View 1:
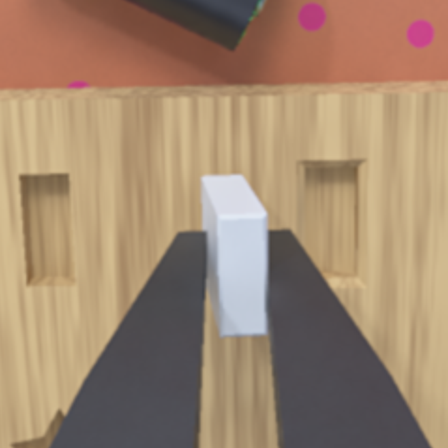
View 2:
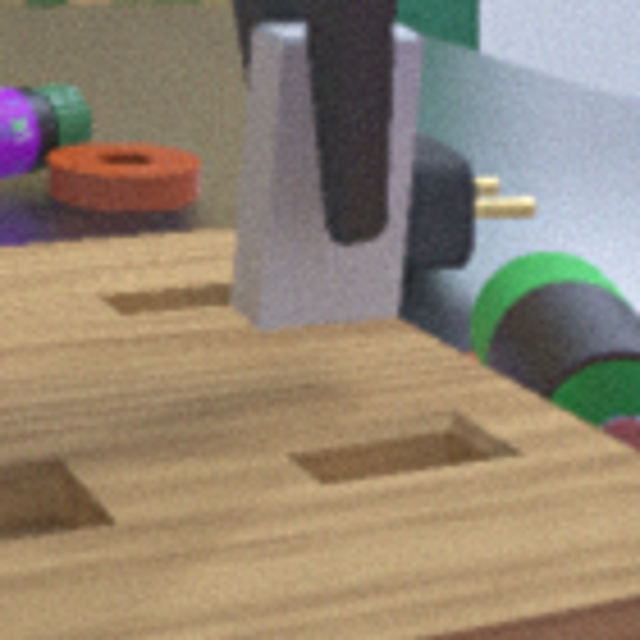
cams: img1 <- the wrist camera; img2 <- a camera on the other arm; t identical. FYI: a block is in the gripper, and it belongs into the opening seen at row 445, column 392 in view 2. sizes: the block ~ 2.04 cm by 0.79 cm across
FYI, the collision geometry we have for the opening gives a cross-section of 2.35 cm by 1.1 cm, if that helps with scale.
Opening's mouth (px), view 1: [332, 225]
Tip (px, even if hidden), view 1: [222, 226]
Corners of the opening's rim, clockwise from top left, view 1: [305, 168], [359, 167], [358, 279], [305, 280]
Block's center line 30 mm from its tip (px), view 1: [238, 264]
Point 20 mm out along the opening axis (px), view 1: [342, 249]
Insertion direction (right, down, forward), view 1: [-0.01, -0.24, 0.97]
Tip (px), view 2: [313, 314]
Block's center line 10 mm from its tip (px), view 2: [320, 241]
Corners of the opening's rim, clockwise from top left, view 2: [280, 440], [449, 416], [504, 450], [328, 477]
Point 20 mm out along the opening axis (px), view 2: [397, 275]
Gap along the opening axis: 8 mm
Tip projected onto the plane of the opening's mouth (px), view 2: [311, 378]
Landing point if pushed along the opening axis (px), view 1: [222, 217]

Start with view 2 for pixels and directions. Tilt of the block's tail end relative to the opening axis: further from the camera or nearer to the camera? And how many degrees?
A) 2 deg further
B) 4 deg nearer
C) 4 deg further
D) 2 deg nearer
B

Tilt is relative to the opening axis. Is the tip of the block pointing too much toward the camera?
No

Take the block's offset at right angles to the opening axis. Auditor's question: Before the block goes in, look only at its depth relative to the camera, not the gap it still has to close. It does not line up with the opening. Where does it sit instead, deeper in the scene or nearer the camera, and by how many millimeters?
Deeper in the scene, 20 mm

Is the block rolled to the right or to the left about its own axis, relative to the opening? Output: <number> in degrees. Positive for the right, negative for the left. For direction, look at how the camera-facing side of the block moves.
0
